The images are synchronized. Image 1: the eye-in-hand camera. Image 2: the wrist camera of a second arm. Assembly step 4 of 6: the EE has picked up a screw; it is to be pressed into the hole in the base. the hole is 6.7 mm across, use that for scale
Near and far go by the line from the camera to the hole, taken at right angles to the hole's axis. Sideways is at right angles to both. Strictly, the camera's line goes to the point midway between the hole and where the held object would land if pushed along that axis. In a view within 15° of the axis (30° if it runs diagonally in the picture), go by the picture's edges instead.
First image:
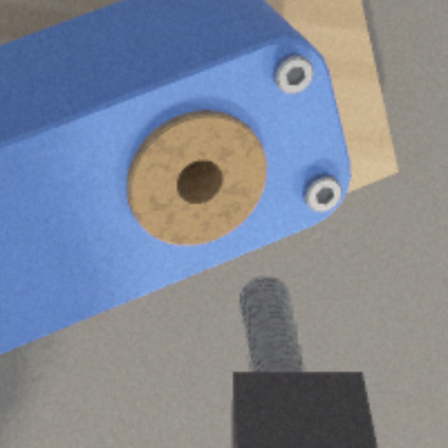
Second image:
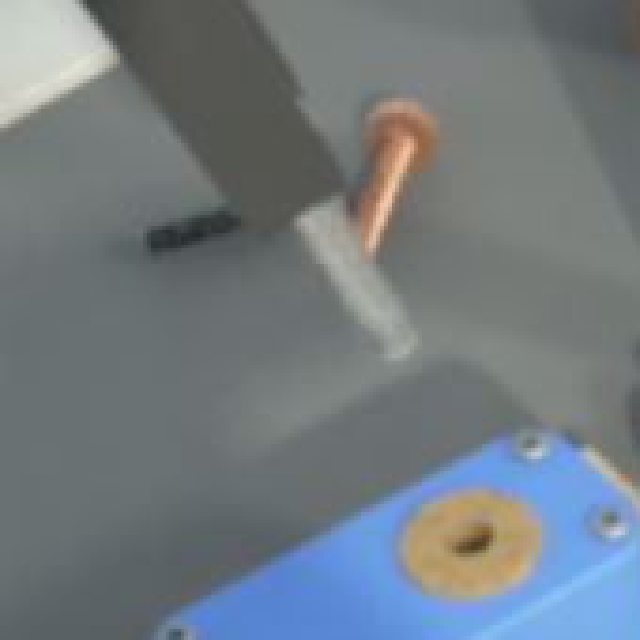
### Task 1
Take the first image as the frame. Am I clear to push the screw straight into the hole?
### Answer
No. Tilt the screw's rear end 13.0 degrees to the right and 8.2 degrees away from the viewer, pivoting on its tip. Move the screw 1.6 mm to the right and 4.4 mm away from the viewer. Then push it straight in.
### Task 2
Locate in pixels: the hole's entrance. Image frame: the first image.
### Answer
[199, 182]
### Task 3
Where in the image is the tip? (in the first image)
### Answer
[264, 297]
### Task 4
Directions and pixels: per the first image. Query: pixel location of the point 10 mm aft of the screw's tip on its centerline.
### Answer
[273, 347]
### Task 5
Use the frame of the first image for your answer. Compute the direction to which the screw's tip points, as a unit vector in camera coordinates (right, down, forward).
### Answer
[-0.04, -0.35, 0.94]
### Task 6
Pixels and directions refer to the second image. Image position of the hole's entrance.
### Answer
[469, 537]
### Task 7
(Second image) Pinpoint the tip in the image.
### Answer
[397, 343]
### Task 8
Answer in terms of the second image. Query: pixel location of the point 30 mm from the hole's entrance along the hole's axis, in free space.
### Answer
[437, 373]
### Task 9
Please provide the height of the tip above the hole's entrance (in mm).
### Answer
34.1
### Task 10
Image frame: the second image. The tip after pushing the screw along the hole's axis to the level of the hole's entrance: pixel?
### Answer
[437, 532]
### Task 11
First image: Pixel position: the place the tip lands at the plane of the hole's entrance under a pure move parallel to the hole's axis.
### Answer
[174, 166]
